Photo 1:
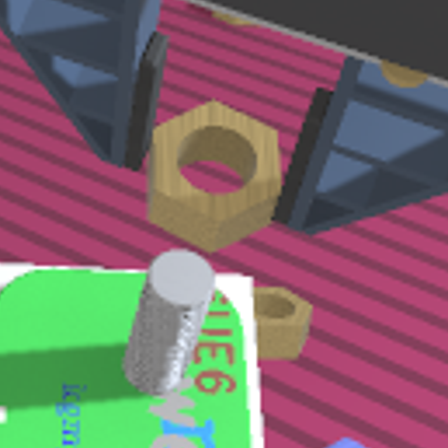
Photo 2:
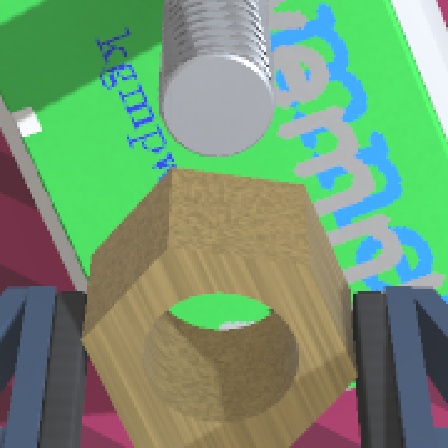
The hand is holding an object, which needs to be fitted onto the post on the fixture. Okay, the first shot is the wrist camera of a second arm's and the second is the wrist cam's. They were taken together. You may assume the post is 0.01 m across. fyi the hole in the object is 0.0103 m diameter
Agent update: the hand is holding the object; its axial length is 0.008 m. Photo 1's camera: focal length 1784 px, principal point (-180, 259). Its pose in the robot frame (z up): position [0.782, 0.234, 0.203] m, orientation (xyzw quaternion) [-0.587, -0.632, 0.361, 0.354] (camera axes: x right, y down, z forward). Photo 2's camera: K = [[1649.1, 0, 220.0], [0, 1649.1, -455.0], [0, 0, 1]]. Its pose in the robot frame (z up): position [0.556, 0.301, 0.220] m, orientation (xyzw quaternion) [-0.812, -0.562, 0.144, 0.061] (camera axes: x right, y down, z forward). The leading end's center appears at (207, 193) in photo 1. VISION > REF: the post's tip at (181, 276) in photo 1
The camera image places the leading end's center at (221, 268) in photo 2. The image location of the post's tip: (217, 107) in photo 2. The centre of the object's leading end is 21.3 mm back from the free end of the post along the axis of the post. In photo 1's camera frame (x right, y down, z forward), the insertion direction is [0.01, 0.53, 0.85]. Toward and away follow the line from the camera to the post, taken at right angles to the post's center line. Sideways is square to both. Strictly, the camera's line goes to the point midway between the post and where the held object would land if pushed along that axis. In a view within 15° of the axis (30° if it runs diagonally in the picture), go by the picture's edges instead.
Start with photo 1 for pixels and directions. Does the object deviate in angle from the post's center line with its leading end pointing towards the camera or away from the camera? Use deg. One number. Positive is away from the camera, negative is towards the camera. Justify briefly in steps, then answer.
If it were straight, the object would be seen about 36° from end-on
It's seen about 32° from end-on
Its rear end leans 36 - 32 = 4° towards the camera, so its leading end points away from the camera
=> 4
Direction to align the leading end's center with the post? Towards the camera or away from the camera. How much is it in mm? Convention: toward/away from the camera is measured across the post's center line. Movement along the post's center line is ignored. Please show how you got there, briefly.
Photo 1: leading end at (207, 193), post at (181, 276)
Photo 2: leading end at (221, 268), post at (217, 107)
Let g be the gap along the axis, d the offset away from photo 1's camera, and s the offset to the right in photo 1
s ≈ 0.0 mm
In photo 1 it looks 11.6 mm out along the axis: 0.55 g + 0.84 d = 11.6
In photo 2 it looks 10.8 mm out along the axis: 0.51 g - 0.86 d - 0.05 s = 10.8
Solving: g = 21.1 mm, d = 0.0 mm
=> 0.0 mm
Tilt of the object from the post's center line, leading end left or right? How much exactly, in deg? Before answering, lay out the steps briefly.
Leading end at (207, 193)
10 mm back along its center line: (218, 153)
If it were straight, that would be at (221, 149)
The difference has a component of 2.0 px left
At about 7.91 px/mm, that's 2.0 / 7.91 = 0.3 mm
Its rear end leans asin(0.3 / 10) = 2° that way, so its leading end points right
=> 2° right
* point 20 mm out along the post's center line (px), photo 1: (206, 198)
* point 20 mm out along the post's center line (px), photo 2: (220, 257)
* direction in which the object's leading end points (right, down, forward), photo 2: [0.01, -0.27, 0.96]
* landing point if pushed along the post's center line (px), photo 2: (217, 107)
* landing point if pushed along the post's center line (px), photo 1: (181, 277)
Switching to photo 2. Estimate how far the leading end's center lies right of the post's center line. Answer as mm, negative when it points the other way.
0.0
